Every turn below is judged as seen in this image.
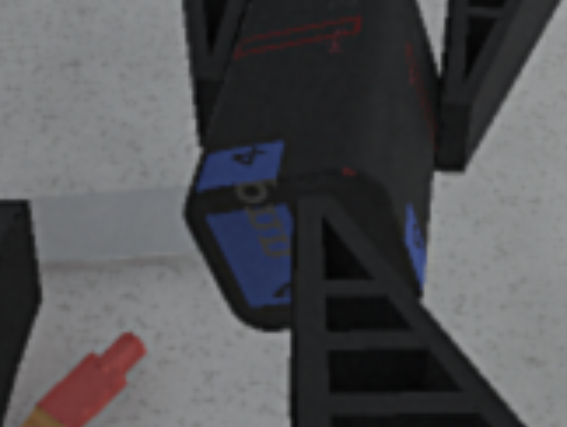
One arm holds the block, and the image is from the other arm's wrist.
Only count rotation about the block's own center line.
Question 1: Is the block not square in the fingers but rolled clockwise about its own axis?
no
